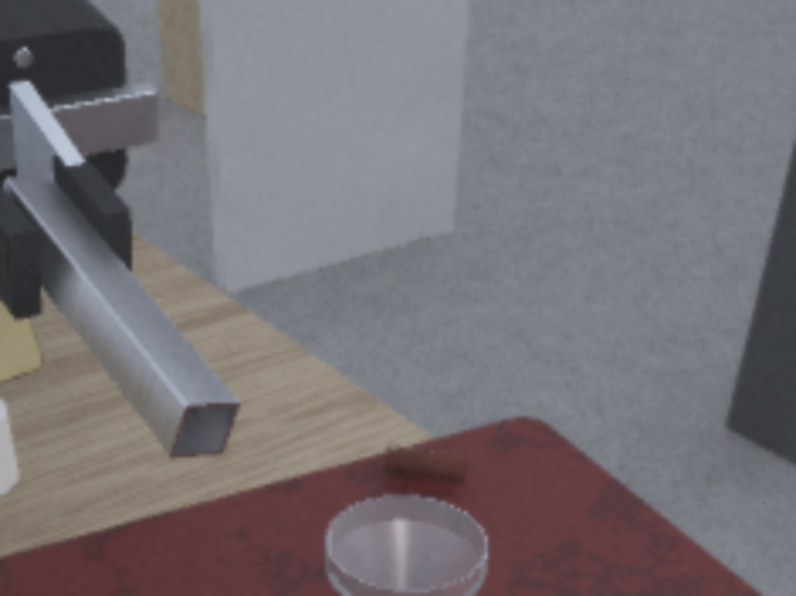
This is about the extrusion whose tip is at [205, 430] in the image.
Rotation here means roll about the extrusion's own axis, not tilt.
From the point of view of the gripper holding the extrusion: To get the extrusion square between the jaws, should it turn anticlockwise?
no
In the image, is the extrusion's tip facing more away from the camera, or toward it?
toward
